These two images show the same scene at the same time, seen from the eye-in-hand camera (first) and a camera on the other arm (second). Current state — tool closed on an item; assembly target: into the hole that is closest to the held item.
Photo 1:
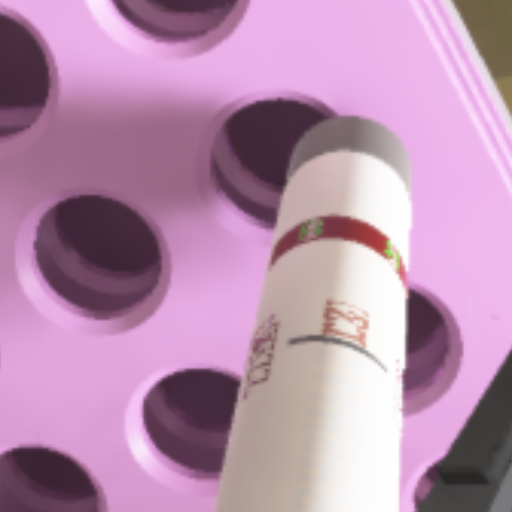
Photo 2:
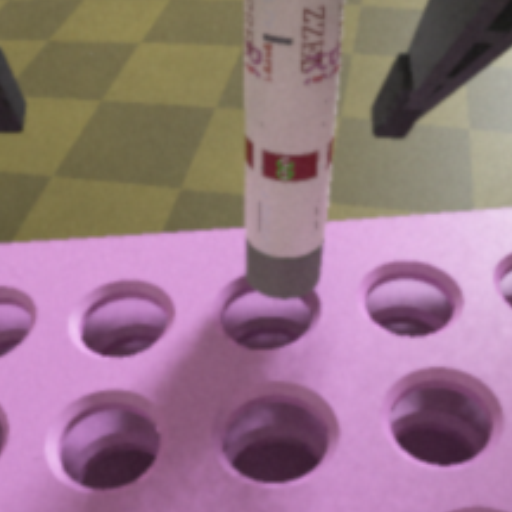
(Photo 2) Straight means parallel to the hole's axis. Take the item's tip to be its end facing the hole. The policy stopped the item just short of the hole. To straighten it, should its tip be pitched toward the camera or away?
Its tip should be pitched toward the camera.

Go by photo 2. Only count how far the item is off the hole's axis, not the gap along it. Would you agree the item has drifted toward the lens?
No

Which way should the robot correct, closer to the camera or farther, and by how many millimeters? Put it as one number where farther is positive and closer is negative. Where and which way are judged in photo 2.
-8.7 mm

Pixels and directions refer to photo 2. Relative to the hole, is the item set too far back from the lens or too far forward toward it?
Too far back from the lens, 8.7 mm.

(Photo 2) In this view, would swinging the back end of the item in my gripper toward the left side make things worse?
No

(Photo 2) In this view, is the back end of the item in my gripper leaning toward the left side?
No

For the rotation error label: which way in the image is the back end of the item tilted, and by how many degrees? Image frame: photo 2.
Right, 3.6°

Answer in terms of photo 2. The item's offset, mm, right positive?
3.7 mm
